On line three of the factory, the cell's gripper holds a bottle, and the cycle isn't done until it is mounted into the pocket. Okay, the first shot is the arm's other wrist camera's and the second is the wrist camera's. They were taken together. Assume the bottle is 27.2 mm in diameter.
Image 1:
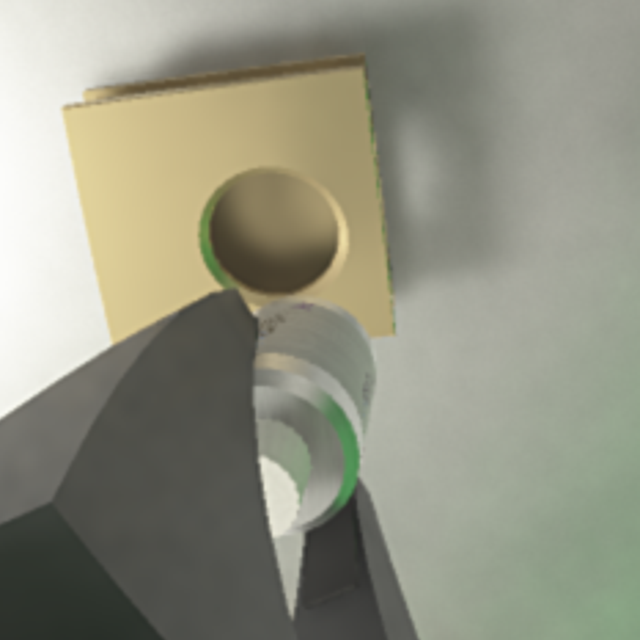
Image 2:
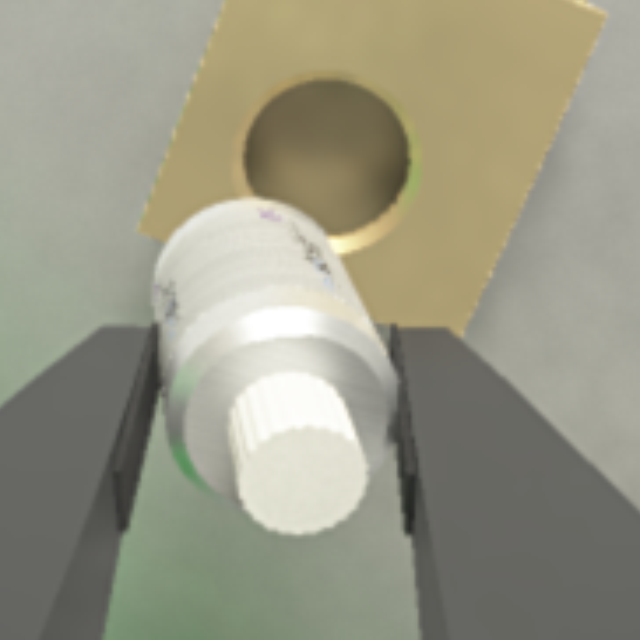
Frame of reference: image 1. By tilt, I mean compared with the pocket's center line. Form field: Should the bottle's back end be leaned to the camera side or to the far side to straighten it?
The back end should be leaned 7.5° to the far side.
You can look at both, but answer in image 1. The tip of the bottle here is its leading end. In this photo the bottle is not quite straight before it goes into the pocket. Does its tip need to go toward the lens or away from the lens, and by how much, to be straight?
Toward the lens, 7.5°
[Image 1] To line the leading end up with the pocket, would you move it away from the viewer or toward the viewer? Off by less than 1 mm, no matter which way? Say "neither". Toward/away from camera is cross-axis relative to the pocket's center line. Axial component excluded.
toward
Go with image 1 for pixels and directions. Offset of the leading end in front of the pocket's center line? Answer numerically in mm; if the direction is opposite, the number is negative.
-5.6
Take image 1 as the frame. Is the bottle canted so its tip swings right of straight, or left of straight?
Right
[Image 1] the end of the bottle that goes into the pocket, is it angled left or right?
right
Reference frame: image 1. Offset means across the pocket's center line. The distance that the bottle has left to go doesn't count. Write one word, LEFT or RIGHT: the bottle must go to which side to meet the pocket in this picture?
LEFT
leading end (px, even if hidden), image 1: (304, 363)
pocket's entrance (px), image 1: (272, 239)
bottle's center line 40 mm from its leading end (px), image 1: (267, 453)
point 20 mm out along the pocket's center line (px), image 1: (263, 273)
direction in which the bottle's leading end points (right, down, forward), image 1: [0.12, -0.13, 0.98]
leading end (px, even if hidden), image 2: (246, 283)
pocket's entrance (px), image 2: (326, 164)
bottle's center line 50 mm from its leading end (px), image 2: (297, 459)
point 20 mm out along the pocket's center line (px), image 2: (327, 198)
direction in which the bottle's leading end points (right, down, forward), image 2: [-0.16, -0.19, 0.97]
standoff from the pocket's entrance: 44.1 mm
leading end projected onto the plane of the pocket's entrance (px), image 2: (261, 191)
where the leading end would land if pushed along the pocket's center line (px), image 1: (317, 272)
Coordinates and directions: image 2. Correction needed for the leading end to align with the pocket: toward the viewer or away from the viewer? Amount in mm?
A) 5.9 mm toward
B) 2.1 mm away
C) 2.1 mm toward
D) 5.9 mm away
A
